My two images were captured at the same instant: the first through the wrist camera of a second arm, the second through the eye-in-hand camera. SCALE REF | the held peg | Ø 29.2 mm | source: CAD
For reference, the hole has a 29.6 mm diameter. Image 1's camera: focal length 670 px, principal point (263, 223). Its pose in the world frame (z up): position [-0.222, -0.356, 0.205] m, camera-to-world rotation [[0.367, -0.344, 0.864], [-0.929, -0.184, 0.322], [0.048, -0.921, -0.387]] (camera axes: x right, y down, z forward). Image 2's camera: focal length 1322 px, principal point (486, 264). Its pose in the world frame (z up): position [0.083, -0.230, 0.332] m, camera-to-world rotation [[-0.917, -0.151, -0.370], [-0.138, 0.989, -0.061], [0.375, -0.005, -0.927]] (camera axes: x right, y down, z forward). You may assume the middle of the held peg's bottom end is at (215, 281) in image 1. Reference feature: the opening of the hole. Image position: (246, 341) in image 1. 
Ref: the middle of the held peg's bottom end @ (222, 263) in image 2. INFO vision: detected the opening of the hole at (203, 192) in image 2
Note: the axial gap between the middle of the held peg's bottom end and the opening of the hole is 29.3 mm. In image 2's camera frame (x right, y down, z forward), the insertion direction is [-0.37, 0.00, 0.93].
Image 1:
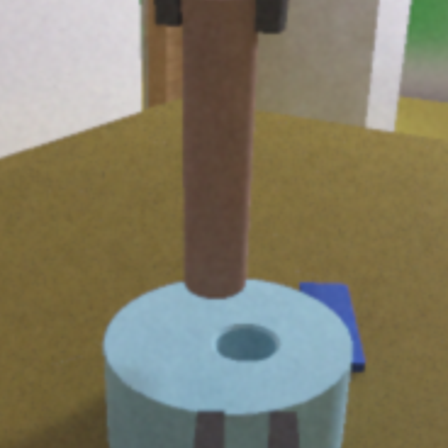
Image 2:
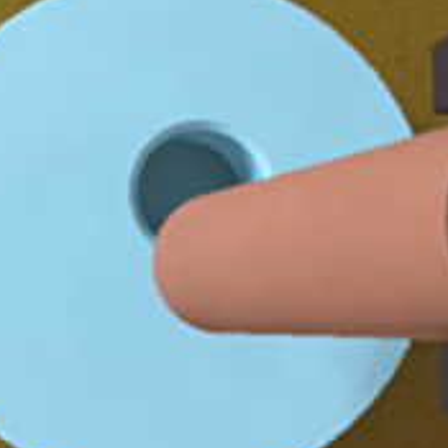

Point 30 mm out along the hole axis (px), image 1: (248, 286)
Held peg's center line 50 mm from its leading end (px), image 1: (217, 185)
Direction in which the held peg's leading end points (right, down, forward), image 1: [-0.05, 0.87, 0.50]
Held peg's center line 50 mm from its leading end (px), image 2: (310, 252)
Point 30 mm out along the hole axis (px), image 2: (229, 184)
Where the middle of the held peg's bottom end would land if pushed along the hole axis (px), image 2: (198, 264)
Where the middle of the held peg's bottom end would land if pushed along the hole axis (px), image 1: (213, 334)
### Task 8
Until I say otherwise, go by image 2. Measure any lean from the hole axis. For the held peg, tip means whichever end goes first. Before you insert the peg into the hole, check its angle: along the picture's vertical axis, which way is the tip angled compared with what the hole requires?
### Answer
Down
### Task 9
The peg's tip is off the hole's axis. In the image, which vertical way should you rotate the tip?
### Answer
Up
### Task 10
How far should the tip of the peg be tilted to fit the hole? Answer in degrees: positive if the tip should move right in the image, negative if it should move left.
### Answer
+7°
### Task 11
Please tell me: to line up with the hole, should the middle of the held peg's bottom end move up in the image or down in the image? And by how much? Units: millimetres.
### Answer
Up, 16.4 mm
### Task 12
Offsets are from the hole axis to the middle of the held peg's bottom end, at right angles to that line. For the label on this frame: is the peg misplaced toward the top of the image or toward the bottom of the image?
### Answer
Bottom
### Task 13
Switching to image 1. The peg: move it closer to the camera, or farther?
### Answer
Closer
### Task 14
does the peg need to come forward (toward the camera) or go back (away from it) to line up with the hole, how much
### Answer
forward, 5.4 mm
